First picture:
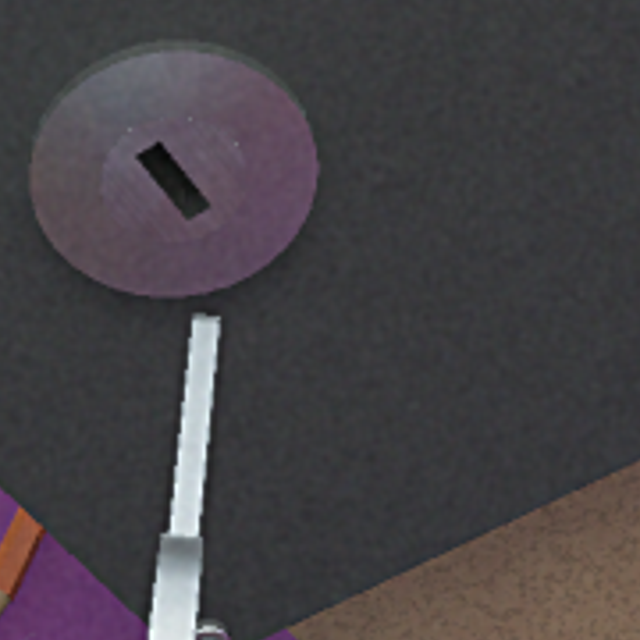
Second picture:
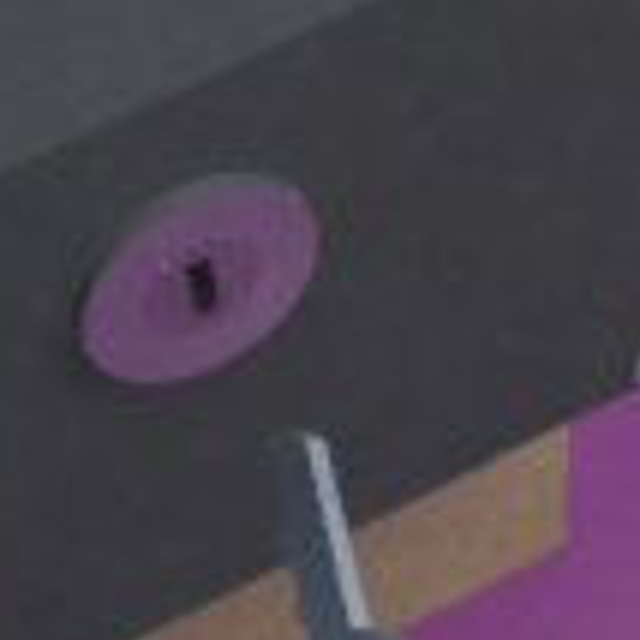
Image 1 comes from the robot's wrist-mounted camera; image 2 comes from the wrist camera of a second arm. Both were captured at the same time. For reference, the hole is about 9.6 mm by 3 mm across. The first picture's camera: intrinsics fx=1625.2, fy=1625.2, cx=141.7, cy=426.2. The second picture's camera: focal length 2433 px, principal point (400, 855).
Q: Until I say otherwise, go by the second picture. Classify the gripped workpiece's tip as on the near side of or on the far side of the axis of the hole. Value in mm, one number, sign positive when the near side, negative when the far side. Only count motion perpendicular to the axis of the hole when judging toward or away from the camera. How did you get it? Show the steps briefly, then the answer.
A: The second picture: tip at (286, 434), hole at (202, 287)
The first picture: tip at (206, 324), hole at (174, 181)
Let g be the gap along the axis, d the offset away from the second picture's camera, and s the offset to the right in the second picture
s ≈ -1.0 mm
In the second picture it looks 18.0 mm out along the axis: 0.81 g + 0.58 d = 18.0
In the first picture it looks 1.6 mm across the axis (right is positive): 0.67 d + 0.74 s = 1.6
Solving: g = 19.7 mm, d = 3.5 mm
Final answer: -3.5
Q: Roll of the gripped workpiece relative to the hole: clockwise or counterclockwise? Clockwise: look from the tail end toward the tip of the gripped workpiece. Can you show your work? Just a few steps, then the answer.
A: Across its tip, its midline runs from (278, 433) to (295, 435)
Matched to the hole, that would run from (276, 437) to (297, 432)
So it's rolled about 36° clockwise
Final answer: Clockwise
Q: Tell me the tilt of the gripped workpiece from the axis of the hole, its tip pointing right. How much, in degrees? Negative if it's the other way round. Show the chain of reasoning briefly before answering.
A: Tip at (286, 434)
20 mm back along its center line: (326, 600)
If it were straight, that would be at (374, 571)
The difference has a component of 56.8 px left
At about 9.38 px/mm, that's 56.8 / 9.38 = 6.1 mm
Its tail end leans asin(6.1 / 20) = 18° that way, so its tip points right
Final answer: +18
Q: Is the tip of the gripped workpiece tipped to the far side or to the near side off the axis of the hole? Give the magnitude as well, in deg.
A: 5° to the near side
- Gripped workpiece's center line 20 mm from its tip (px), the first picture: (187, 509)
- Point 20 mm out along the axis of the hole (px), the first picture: (186, 300)
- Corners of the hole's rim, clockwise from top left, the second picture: (184, 266), (209, 254), (219, 308), (195, 319)
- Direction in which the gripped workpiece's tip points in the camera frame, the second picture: [-0.23, -0.94, 0.27]
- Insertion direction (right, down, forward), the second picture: [-0.49, -0.79, 0.37]
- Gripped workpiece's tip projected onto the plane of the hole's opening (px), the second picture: (205, 308)
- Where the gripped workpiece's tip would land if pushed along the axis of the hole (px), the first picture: (192, 207)
